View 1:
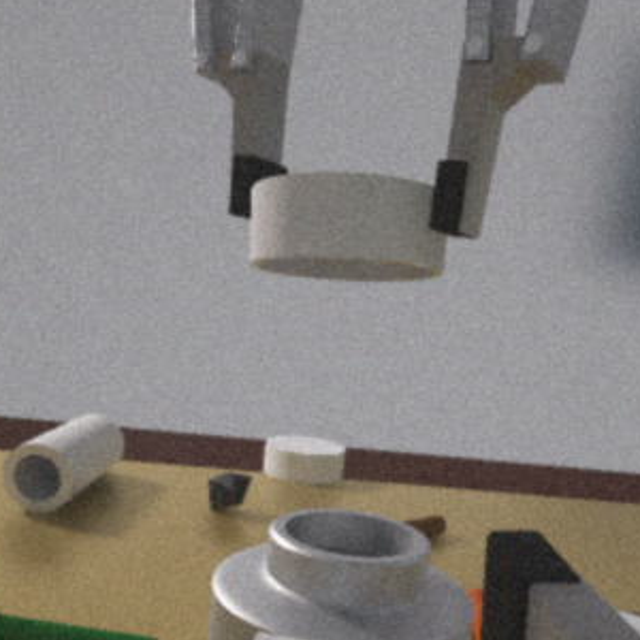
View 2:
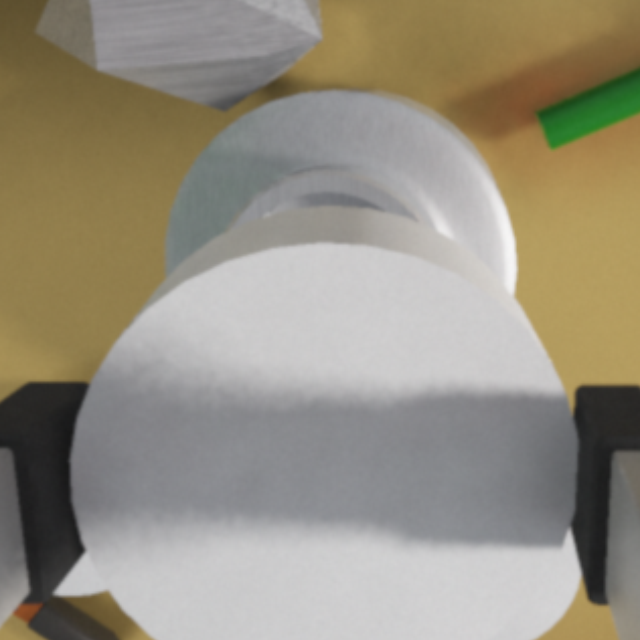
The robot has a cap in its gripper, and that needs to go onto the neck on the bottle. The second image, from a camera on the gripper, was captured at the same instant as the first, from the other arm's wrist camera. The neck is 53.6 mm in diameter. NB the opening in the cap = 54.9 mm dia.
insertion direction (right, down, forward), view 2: [-0.01, -0.25, 0.97]
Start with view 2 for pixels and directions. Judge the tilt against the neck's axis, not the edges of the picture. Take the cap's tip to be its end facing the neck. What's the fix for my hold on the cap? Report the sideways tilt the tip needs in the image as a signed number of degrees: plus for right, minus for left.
5.7°
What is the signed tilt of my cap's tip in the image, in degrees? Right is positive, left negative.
-5.7°
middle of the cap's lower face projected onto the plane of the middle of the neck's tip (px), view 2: (384, 283)
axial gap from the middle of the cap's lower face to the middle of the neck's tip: 83.0 mm
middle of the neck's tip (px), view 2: (330, 287)
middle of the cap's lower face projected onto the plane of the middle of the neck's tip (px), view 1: (317, 524)
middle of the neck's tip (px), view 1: (350, 532)
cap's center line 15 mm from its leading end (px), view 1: (349, 220)
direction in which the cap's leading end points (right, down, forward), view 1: [-0.05, 0.99, 0.15]
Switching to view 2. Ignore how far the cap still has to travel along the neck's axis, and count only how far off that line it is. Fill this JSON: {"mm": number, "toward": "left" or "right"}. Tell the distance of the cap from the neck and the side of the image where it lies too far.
{"mm": 12.4, "toward": "right"}
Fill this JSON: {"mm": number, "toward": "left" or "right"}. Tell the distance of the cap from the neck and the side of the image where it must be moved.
{"mm": 12.4, "toward": "left"}
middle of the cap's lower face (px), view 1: (346, 270)
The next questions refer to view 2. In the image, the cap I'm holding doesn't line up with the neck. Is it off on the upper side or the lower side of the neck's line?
upper
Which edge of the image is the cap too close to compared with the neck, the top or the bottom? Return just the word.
top
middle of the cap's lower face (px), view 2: (338, 412)
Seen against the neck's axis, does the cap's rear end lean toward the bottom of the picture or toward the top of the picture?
down
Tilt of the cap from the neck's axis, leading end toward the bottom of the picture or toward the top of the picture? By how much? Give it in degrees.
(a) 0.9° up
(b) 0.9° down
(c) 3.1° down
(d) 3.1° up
d
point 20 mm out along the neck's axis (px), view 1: (358, 474)
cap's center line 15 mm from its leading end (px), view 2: (335, 460)
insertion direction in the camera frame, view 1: [-0.11, 0.96, 0.24]
